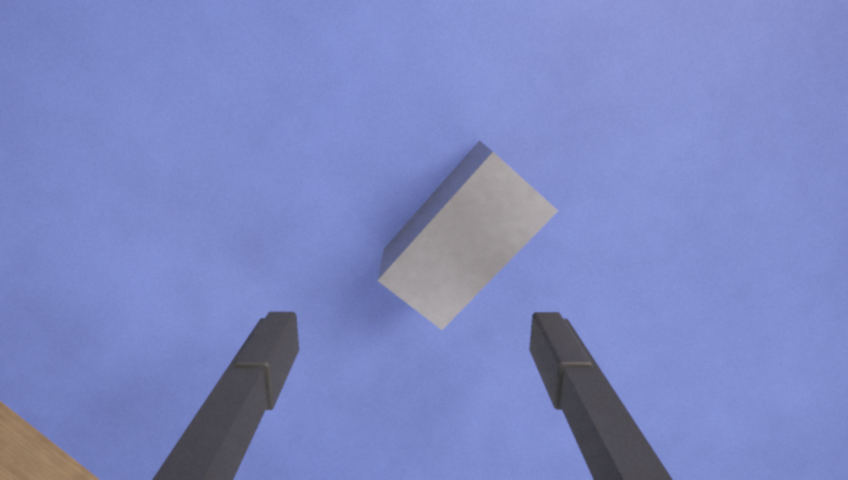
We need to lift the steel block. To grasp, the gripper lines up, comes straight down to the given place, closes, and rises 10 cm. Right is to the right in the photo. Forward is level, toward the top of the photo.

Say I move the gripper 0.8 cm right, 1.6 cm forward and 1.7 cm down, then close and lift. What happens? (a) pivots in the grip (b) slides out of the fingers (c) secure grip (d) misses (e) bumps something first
c
